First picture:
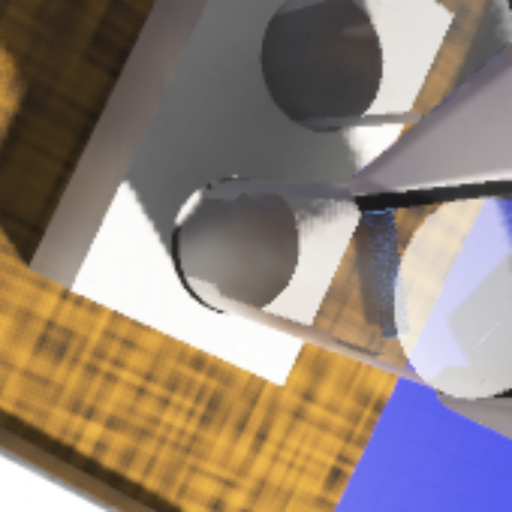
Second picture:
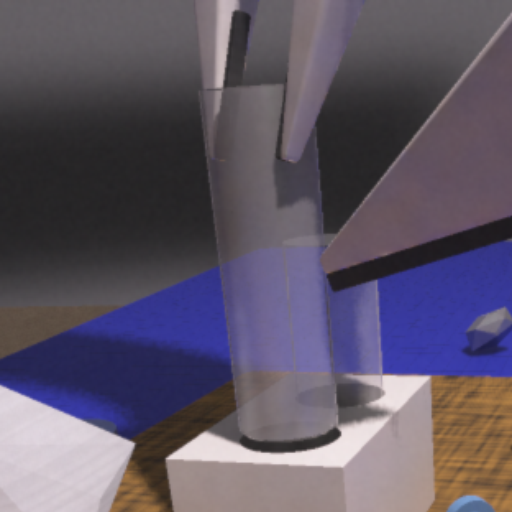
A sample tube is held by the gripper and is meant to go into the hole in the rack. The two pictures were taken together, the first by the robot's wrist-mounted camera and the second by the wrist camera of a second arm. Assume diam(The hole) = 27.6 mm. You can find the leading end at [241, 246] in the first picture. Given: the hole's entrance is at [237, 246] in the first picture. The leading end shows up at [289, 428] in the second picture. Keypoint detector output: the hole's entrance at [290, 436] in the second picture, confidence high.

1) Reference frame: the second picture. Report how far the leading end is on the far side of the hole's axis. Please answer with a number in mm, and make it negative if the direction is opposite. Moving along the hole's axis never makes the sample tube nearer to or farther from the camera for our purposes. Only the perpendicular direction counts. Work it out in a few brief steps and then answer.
The second picture: leading end at [289, 428], hole at [290, 436]
The first picture: leading end at [241, 246], hole at [237, 246]
Let g be the gap along the axis, d the offset away from the second picture's camera, and s the offset to the right in the second picture
s ≈ -0.1 mm
In the second picture it looks 2.2 mm out along the axis: 0.96 g + 0.29 d = 2.2
In the first picture it looks -0.2 mm across the axis (down is positive): -0.99 d - 0.15 s = -0.2
Solving: g = 2.2 mm, d = 0.2 mm
=> 0.2
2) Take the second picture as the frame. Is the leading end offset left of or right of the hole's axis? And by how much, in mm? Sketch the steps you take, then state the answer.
Leading end at [289, 428], hole at [290, 436]
Gap along the axis ≈ 2.3 mm
Pushed straight in, it lands at [290, 436]
Its miss has a component of 0.4 px left
Scale that way ≈ 3.72 px/mm
Offset = 0.4 / 3.72 = 0.1 mm
=> left, 0.1 mm
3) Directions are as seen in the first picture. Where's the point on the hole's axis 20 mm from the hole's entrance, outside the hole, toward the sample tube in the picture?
[278, 255]
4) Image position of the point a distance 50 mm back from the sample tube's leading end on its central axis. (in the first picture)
[362, 271]
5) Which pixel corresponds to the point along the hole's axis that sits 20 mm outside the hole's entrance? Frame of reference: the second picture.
[283, 362]
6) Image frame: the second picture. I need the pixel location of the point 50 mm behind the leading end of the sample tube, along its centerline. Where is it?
[269, 232]
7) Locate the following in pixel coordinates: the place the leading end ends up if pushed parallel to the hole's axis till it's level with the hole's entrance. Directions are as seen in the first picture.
[236, 245]
